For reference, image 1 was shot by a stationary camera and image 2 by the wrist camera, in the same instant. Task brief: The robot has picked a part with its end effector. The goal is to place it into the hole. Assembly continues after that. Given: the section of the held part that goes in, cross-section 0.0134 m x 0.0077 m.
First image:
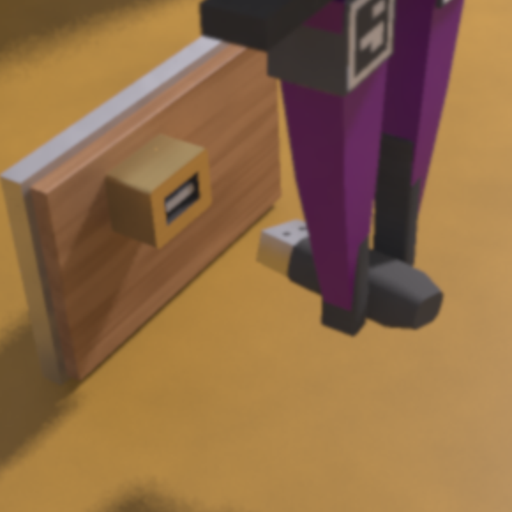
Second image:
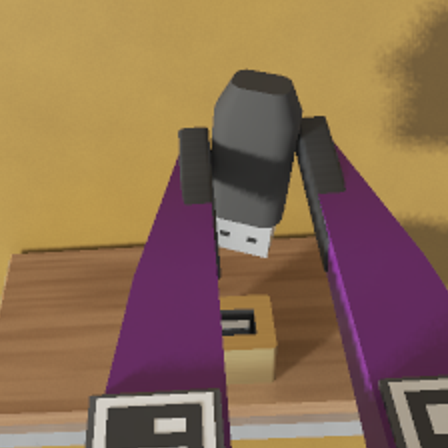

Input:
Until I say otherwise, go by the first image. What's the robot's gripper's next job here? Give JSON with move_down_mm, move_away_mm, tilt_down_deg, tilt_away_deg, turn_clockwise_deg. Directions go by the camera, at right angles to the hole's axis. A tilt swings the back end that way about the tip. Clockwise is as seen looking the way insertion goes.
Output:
{"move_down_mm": -1.9, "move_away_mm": 2.9, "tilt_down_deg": -5, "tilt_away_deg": 4, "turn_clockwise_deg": -18}

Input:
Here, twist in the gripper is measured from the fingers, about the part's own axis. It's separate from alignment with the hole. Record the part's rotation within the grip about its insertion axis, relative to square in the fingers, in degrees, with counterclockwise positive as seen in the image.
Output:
-18°

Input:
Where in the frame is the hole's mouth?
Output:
(182, 198)

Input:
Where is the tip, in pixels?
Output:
(276, 239)

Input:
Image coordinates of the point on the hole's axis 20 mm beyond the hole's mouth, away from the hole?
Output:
(251, 222)

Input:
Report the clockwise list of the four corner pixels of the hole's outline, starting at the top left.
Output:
(163, 198), (198, 170), (200, 198), (166, 226)

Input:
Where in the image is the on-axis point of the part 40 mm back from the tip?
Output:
(426, 309)

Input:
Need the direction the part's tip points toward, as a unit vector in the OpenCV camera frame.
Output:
[-0.75, -0.36, 0.56]

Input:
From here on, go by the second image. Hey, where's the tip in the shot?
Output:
(240, 239)

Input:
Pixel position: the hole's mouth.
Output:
(227, 322)

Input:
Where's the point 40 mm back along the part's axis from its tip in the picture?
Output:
(261, 84)

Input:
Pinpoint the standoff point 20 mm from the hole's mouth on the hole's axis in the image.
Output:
(225, 267)

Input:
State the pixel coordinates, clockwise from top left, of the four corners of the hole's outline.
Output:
(198, 311), (253, 308), (257, 334), (200, 337)

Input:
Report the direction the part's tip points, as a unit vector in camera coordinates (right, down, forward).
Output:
[-0.01, 0.76, 0.65]

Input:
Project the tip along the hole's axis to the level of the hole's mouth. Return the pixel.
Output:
(241, 323)

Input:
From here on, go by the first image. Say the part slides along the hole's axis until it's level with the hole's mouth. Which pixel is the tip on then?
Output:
(173, 203)
